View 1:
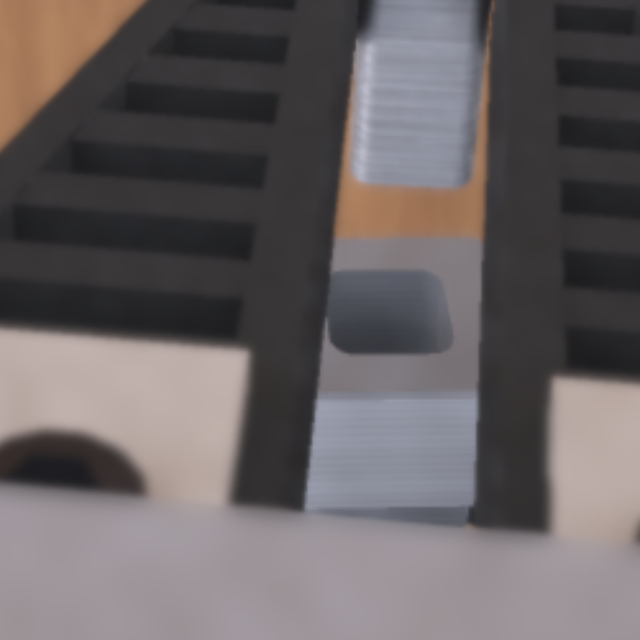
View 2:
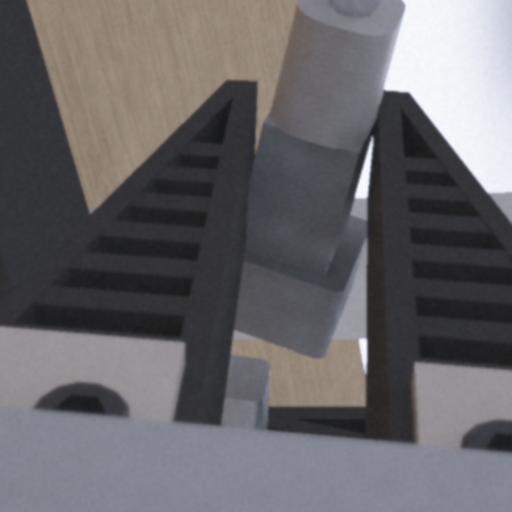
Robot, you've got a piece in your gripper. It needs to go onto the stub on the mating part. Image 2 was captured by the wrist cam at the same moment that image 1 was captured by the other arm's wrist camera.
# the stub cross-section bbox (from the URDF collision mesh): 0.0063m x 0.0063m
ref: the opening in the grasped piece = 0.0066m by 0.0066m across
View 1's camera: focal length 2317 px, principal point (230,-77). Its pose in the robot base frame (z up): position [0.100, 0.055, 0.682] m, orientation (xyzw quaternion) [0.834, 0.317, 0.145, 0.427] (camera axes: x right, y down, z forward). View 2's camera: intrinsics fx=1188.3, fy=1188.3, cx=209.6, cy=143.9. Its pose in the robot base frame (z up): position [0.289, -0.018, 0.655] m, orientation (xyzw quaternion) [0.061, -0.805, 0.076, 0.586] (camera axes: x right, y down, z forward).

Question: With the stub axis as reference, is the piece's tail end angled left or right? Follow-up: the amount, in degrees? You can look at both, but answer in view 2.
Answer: right, 9°
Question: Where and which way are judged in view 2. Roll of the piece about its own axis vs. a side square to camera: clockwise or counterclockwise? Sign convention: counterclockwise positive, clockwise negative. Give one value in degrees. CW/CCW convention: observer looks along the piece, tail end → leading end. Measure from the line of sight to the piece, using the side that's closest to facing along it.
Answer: -7
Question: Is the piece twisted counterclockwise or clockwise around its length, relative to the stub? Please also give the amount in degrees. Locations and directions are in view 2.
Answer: clockwise, 7°
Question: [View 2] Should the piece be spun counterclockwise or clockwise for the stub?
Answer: Counterclockwise
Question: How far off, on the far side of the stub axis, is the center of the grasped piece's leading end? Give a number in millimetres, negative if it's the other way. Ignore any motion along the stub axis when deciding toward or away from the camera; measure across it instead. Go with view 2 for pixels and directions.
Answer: 0
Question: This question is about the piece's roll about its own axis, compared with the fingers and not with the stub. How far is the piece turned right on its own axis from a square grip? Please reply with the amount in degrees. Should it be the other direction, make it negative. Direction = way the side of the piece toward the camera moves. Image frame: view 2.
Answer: -12
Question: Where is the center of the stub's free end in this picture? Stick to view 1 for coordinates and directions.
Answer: (411,141)
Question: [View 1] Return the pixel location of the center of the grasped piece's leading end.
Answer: (387,311)
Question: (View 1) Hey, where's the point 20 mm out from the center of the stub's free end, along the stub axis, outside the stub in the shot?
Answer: (391,382)
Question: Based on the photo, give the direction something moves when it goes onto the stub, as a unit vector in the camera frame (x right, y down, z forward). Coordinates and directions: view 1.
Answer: [0.00, -0.75, -0.66]
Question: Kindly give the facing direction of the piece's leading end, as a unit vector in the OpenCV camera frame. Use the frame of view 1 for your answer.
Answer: [0.04, -0.84, -0.54]
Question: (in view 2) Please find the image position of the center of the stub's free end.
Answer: (236,376)
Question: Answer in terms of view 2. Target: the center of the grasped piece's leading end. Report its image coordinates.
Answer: (275,301)
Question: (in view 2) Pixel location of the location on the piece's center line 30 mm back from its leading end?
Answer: (347,22)
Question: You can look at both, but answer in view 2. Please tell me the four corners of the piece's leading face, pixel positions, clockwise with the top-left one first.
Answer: (233,246), (352,287), (322,363), (192,317)
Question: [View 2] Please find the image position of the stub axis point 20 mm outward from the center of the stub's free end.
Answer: (242,211)
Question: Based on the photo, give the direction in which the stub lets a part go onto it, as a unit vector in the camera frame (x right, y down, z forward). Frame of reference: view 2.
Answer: [-0.02, 0.85, 0.52]
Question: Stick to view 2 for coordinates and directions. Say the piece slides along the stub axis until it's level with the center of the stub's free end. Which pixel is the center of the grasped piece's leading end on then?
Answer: (271,376)
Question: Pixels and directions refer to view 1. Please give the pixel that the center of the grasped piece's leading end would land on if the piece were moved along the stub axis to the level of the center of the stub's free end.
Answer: (396,189)
